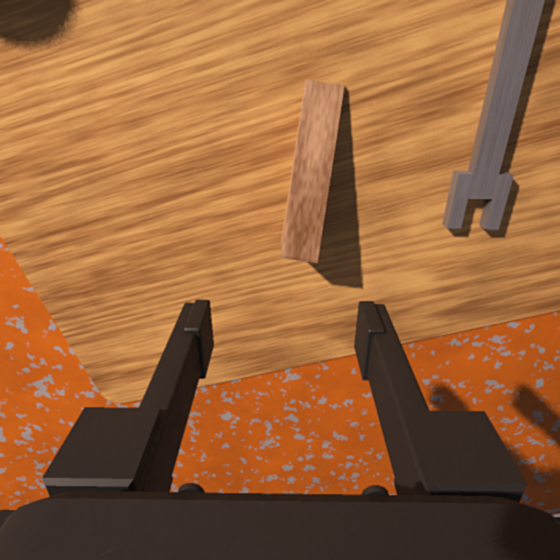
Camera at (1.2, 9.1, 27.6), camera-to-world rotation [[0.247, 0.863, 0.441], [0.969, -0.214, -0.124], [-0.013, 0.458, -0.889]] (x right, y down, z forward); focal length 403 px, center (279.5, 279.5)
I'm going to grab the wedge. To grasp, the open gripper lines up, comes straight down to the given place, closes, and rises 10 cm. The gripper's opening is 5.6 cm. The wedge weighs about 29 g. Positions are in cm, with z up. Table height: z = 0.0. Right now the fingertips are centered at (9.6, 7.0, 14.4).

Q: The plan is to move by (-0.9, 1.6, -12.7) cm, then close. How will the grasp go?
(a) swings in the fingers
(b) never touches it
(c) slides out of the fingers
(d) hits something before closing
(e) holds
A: e

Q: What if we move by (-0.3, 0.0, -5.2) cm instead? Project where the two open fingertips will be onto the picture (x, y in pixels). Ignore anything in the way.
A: (227, 261) and (339, 262)

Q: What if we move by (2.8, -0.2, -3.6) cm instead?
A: (237, 330) and (349, 331)

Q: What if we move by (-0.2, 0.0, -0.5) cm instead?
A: (212, 310) and (352, 311)

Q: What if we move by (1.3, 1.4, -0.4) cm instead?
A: (256, 336) and (393, 337)

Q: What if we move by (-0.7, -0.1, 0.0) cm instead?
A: (203, 309) and (349, 310)

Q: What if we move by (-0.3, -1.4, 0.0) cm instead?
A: (176, 325) and (319, 326)

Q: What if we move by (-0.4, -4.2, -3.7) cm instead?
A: (140, 291) and (256, 292)

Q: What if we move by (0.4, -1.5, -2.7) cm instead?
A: (194, 304) and (316, 305)
